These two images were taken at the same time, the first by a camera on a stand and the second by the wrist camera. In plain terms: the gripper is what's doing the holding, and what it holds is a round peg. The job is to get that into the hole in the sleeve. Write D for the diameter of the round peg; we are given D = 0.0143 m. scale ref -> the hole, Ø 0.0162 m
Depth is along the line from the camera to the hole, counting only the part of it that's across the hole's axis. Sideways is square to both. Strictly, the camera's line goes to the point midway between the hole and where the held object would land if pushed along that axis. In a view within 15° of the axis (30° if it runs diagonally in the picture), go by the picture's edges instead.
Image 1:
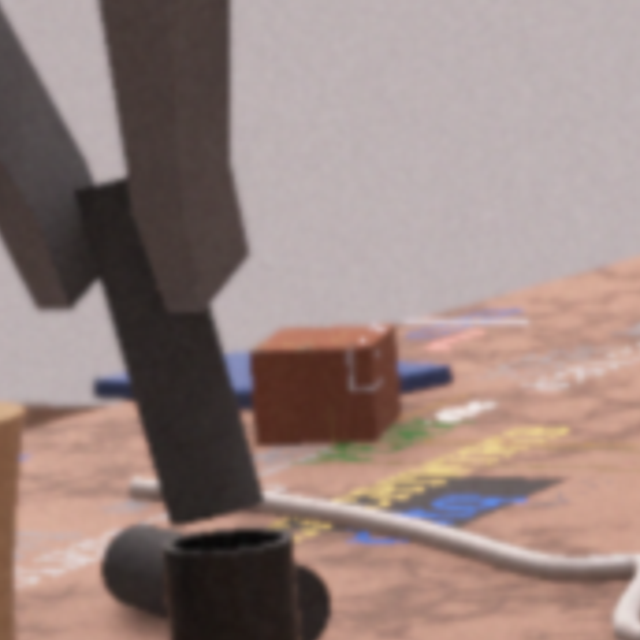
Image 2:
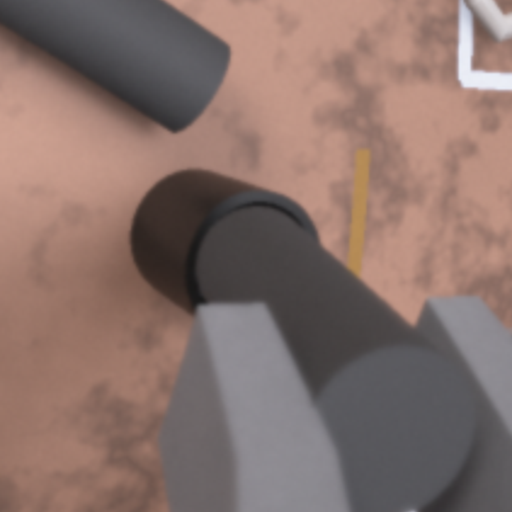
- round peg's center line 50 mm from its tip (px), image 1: (123, 180)
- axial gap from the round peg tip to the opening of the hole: 3.9 mm
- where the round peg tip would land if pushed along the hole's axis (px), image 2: (241, 259)
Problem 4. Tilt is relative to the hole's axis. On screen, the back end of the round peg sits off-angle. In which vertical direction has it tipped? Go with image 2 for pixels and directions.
Down
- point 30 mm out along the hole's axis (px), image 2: (375, 329)
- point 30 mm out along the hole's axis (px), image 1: (212, 336)
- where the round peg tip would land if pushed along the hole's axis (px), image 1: (219, 538)
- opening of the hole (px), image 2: (255, 266)
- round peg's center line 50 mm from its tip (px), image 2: (388, 434)
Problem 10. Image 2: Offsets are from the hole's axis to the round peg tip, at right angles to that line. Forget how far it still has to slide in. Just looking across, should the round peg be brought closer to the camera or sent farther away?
farther away
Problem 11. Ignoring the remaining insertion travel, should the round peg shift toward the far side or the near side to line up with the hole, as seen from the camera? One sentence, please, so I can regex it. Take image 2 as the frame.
It should shift toward the far side.
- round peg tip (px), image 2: (254, 265)
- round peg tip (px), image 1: (217, 512)
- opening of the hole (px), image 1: (227, 540)
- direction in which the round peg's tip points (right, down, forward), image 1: [0.24, 0.96, 0.14]
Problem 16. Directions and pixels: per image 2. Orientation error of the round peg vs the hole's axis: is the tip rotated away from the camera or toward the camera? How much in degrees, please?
away, 9°
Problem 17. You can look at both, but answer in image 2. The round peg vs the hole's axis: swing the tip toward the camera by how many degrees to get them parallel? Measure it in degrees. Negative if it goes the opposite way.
9
